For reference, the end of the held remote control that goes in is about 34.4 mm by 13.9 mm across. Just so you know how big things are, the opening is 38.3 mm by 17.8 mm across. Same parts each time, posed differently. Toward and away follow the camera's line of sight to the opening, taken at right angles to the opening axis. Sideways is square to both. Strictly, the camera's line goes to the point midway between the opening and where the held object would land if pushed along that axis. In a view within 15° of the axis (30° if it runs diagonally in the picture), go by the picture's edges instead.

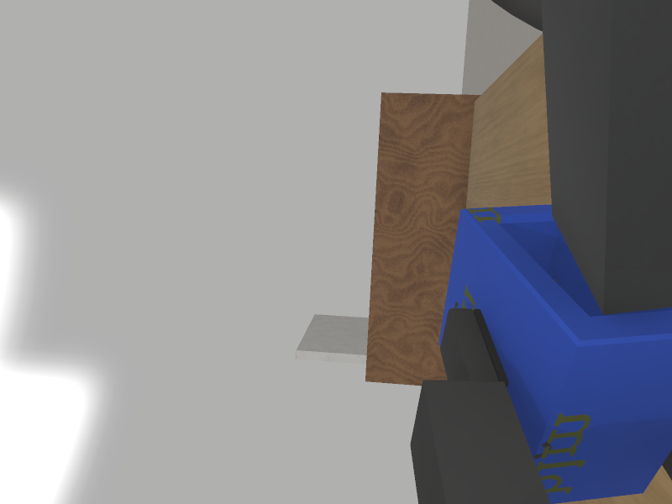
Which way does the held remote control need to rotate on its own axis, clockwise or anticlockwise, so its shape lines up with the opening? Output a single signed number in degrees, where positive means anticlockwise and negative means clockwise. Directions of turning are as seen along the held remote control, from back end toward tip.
15.6
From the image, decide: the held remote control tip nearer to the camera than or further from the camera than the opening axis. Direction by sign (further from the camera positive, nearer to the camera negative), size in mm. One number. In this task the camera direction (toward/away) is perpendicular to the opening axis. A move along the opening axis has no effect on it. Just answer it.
-3.2
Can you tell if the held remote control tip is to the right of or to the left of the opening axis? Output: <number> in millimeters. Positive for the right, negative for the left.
6.3
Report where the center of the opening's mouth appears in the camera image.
x=575, y=253

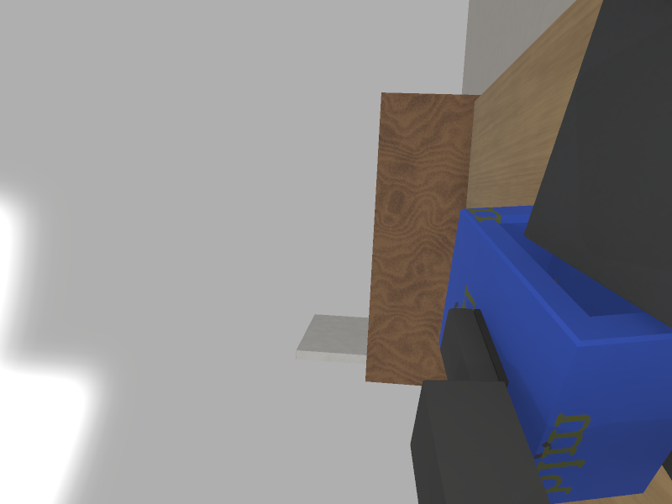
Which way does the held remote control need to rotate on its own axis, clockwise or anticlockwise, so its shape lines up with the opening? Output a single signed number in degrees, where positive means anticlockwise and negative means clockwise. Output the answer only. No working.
-15.4
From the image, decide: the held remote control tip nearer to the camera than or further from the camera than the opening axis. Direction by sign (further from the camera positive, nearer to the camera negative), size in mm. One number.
-7.3
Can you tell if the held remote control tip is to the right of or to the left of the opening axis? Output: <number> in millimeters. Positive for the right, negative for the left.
7.3
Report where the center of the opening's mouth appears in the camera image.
x=575, y=253

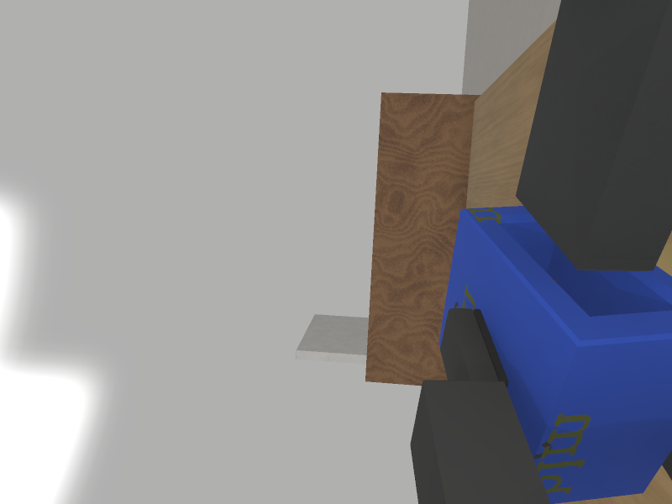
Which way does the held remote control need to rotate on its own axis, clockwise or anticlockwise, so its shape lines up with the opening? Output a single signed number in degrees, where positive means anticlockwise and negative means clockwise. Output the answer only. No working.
8.3
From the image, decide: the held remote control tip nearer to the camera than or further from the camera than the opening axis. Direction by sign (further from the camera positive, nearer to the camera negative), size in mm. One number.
1.2
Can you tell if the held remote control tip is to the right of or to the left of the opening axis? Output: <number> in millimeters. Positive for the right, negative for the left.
-2.1
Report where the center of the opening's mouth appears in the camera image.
x=575, y=253
